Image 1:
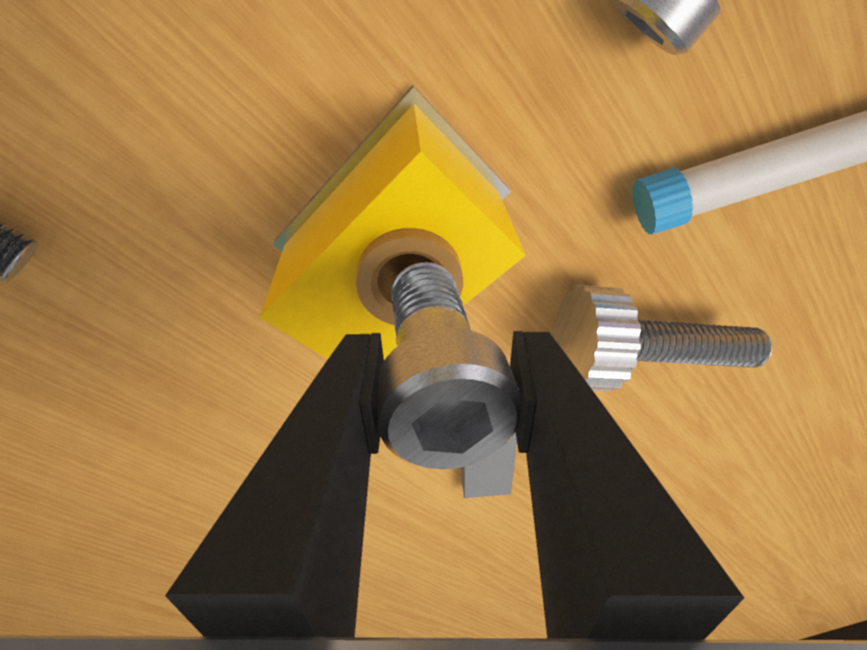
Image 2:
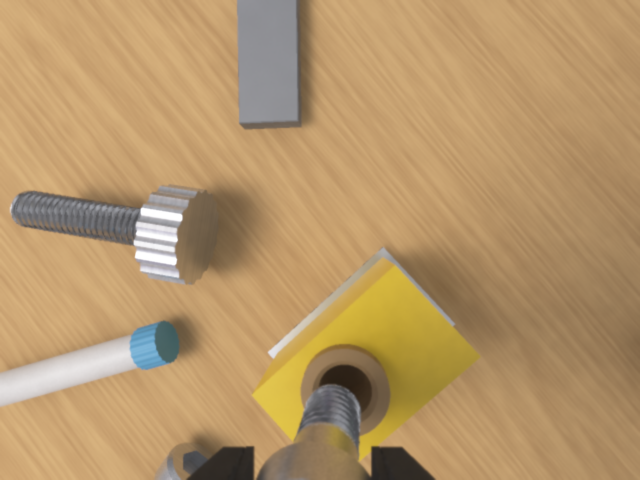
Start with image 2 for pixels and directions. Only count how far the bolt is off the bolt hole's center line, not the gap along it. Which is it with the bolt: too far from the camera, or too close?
Too far from the camera, 3 mm.
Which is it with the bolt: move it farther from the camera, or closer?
Move it closer to the camera, 3 mm.
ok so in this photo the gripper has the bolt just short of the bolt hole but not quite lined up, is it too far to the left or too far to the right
too far to the left
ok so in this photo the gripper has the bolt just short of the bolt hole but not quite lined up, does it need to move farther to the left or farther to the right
farther to the right
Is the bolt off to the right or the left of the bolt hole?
It's off to the left.
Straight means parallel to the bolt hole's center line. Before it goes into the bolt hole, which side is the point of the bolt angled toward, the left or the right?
It's angled toward the right.
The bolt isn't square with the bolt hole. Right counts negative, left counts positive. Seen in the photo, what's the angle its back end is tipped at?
3°
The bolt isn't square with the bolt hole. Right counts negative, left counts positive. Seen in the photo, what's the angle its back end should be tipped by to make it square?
-3°
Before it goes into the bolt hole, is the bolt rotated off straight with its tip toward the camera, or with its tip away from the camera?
It's rotated with its tip toward the camera.
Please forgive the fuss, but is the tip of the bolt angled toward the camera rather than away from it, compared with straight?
Yes
